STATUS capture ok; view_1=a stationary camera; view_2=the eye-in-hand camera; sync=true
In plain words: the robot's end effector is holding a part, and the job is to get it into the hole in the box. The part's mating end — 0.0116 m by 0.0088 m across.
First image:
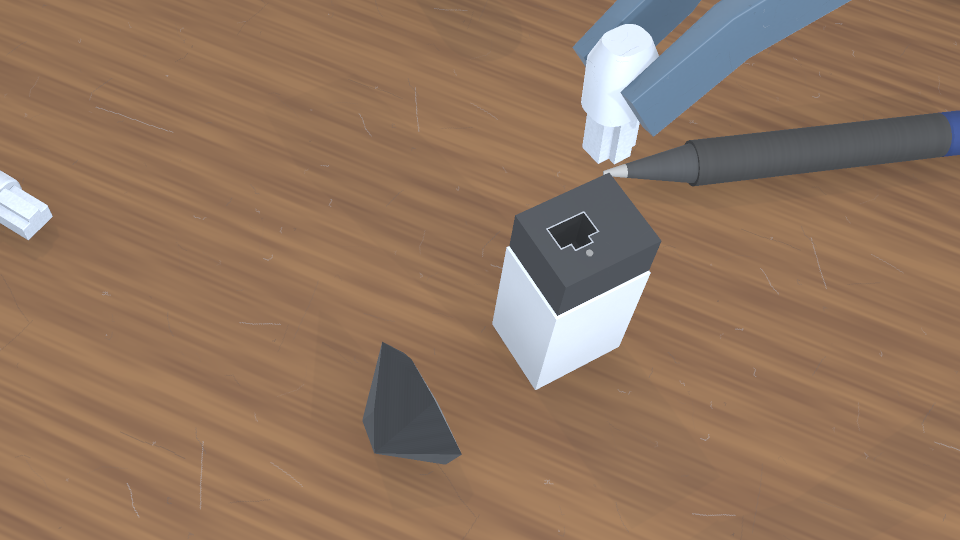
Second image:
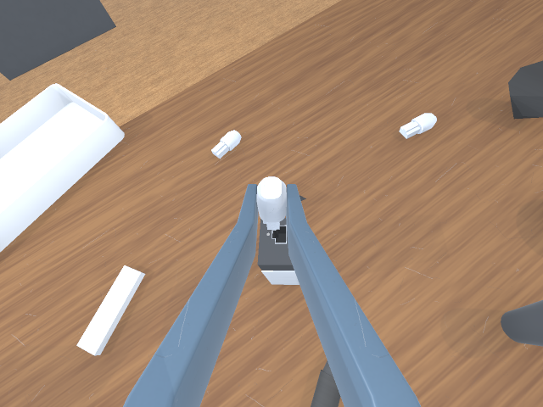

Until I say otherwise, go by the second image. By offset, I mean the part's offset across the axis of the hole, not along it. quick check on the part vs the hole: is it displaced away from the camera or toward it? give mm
toward the camera, 4.2 mm

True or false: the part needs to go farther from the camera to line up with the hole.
True

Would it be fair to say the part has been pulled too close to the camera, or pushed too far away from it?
pulled

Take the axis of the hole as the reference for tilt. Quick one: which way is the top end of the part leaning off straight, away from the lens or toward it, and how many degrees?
Toward the lens, 2°

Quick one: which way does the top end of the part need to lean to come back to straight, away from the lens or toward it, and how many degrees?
Away from the lens, 2°

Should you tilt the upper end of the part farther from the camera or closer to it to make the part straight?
farther

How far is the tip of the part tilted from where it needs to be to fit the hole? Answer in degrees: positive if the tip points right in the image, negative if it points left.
-6°

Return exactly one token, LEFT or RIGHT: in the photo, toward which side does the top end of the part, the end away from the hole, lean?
RIGHT
